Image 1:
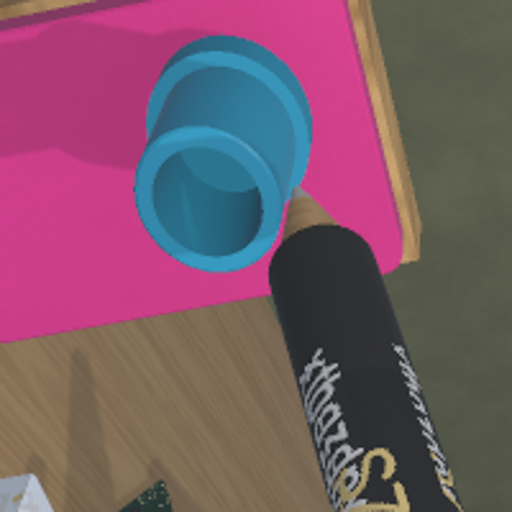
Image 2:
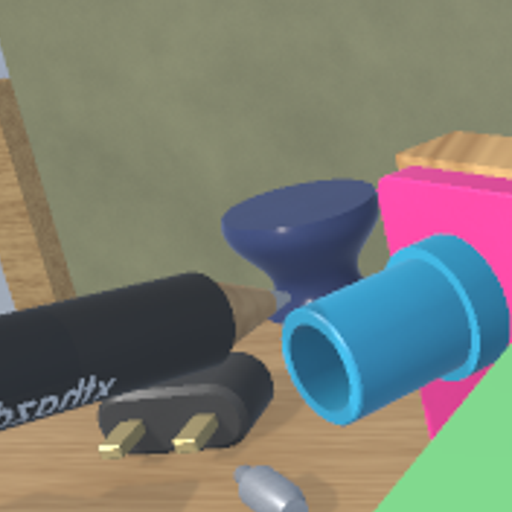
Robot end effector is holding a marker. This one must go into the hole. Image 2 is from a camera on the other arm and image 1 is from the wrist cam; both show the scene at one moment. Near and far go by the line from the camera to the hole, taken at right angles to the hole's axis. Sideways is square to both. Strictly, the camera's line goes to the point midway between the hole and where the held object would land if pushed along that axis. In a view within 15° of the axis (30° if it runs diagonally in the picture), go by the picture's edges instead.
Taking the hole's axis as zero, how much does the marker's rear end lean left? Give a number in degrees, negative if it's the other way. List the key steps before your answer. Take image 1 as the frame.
Leading end at [297, 190]
50 mm back along its center line: [374, 436]
If it were straight, that would be at [258, 376]
The difference has a component of 130.8 px right
At about 8.96 px/mm, that's 130.8 / 8.96 = 14.6 mm
Its rear end leans asin(14.6 / 50) = 17° that way, so its leading end points left
So: -17

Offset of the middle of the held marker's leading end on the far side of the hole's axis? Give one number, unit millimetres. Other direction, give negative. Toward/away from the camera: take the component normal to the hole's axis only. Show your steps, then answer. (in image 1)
Image 1: leading end at [297, 190], hole at [207, 203]
Image 2: leading end at [287, 297], hole at [319, 368]
Let g be the gap along the axis, d the offset away from image 1's camera, and s the offset to the right in image 1
s ≈ 10.9 mm
In image 1 it looks -6.3 mm out along the axis: 0.42 g + 0.91 d - 0.06 s = -6.3
In image 2 it looks -0.5 mm out along the axis: 0.87 g - 0.27 d - 0.41 s = -0.5
Solving: g = 2.3 mm, d = -7.3 mm
So: -7.3

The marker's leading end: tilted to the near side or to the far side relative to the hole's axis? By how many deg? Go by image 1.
Near side, 5°
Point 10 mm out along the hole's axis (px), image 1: [198, 234]
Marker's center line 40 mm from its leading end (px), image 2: [81, 351]
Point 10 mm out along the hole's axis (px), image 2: [268, 393]
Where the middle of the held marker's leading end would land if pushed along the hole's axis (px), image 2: [299, 291]
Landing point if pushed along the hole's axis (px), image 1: [298, 183]

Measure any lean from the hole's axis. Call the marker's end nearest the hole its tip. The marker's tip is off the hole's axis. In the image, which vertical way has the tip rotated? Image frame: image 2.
Down

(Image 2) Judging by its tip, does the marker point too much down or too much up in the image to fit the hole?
down
